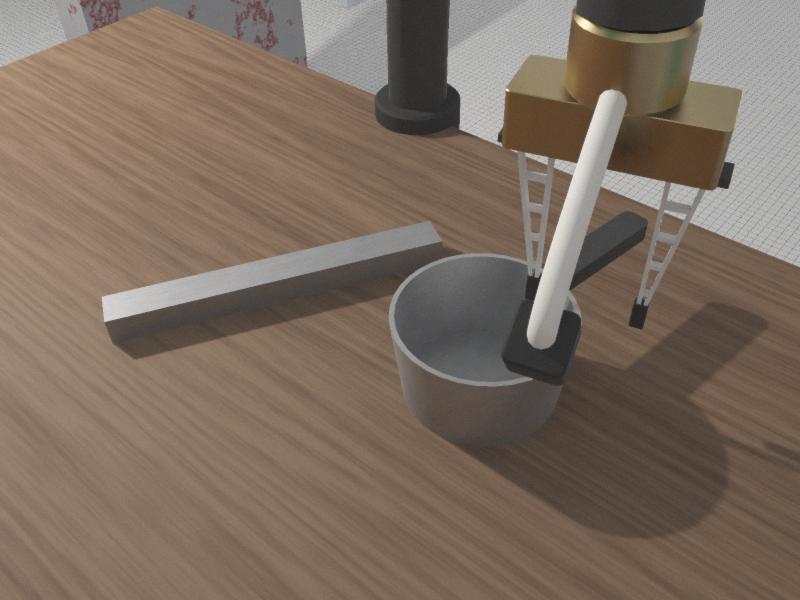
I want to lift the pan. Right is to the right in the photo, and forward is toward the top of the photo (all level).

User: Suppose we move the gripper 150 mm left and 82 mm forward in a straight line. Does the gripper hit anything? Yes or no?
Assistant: Yes
